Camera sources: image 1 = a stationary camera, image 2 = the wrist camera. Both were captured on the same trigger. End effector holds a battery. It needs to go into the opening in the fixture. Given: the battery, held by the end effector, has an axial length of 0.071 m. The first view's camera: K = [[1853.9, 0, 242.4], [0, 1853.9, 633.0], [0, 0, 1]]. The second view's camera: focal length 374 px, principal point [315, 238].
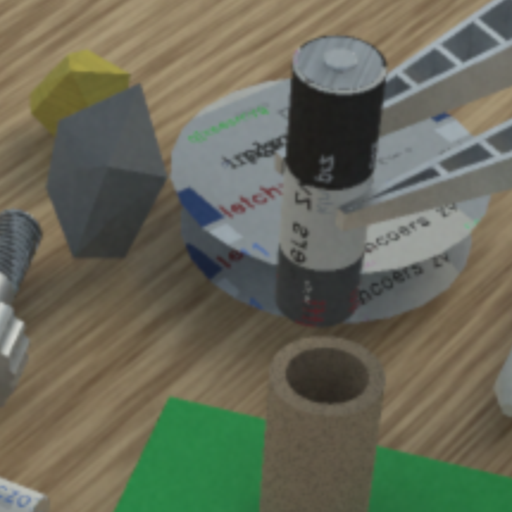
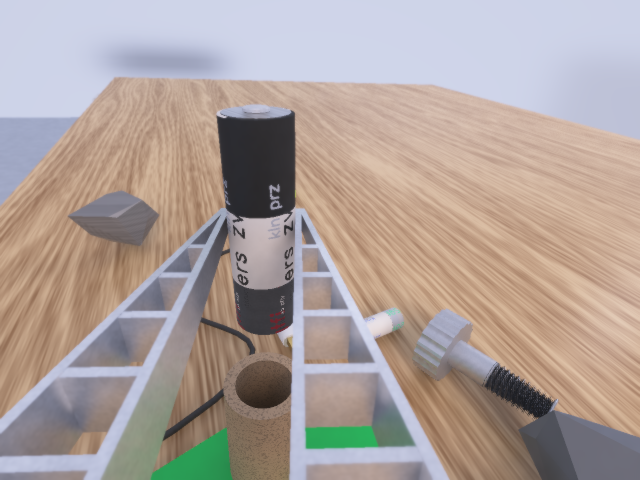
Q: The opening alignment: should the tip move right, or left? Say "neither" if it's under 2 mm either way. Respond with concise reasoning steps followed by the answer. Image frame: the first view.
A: Tip at [316, 299], opening at [327, 375]
Gap along the axis ≈ 28.3 mm
Pushed straight in, it lands at [308, 383]
Its miss has a component of 17.9 px left
Scale that way ≈ 3.81 px/mm
Offset = 17.9 / 3.81 = 4.7 mm
Answer: Right
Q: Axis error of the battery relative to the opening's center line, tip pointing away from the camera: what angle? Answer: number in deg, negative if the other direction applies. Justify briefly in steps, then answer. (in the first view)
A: If it were straight, the battery would be seen about 50° from end-on
It's seen about 47° from end-on
Its upper end leans 50 - 47 = 3° closer to the camera, so its tip points farther from the camera
Answer: 3
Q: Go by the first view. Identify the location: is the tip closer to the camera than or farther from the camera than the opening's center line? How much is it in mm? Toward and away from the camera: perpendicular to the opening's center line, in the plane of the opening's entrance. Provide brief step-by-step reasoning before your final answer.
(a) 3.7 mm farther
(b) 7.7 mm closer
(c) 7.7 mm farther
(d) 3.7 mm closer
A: The first view: tip at [316, 299], opening at [327, 375]
The second view: tip at [266, 315], opening at [264, 382]
Let g be the gap along the axis, d the offset away from the first view's camera, and s the offset to the right in the first view
s ≈ -4.7 mm
In the first view it looks 18.5 mm out along the axis: 0.74 g + 0.67 d = 18.5
In the second view it looks 22.5 mm out along the axis: 0.63 g - 0.56 d - 0.54 s = 22.5
Solving: g = 28.4 mm, d = -3.7 mm
Answer: d
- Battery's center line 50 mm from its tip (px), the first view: [332, 136]
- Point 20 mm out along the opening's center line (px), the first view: [333, 316]
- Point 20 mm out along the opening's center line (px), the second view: [264, 344]
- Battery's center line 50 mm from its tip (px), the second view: [259, 182]
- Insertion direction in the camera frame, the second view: [-0.06, 0.87, 0.49]
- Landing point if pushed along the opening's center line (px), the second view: [266, 370]
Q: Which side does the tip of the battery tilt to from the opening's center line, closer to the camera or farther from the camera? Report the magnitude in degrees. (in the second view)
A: Closer, 2°
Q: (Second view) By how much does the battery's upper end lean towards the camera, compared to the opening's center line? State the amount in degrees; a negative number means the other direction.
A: -2
